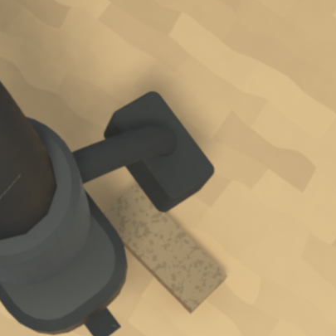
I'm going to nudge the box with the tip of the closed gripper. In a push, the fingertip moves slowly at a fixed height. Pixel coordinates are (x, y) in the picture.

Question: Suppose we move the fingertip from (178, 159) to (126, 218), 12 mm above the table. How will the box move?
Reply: It slides, and turns counterclockwise by about 25° (seen from above).
